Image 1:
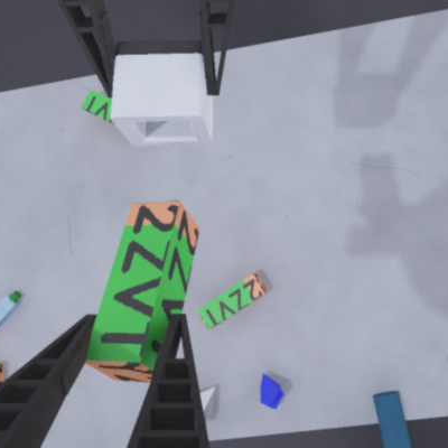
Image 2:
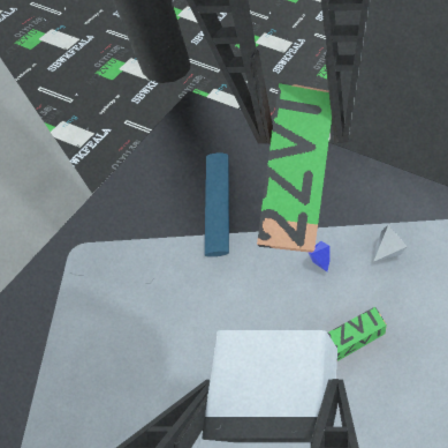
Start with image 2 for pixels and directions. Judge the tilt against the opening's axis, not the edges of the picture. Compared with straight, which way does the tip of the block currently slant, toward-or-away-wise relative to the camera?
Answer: Away from the camera
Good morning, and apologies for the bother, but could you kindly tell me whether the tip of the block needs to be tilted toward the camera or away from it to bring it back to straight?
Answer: Toward
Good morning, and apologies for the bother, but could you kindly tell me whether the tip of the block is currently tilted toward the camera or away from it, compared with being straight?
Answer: Away
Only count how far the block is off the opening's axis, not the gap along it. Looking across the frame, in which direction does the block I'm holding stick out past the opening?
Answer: To the left.
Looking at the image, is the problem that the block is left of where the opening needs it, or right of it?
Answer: It's left of it.
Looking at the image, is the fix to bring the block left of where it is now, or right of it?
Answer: The fix is to bring it right.
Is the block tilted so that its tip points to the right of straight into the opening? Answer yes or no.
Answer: no
